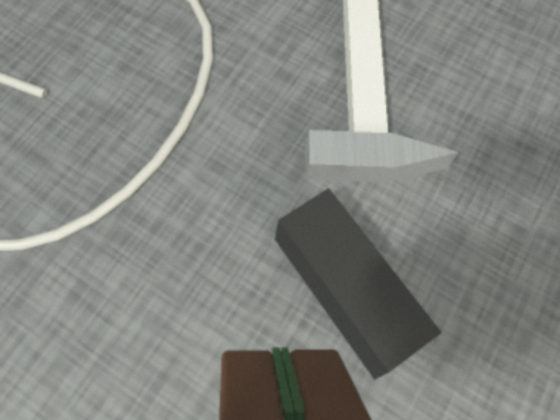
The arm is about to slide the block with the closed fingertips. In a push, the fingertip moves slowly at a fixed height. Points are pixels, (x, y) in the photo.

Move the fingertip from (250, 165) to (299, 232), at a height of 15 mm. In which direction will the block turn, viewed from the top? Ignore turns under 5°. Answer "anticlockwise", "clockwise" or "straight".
straight
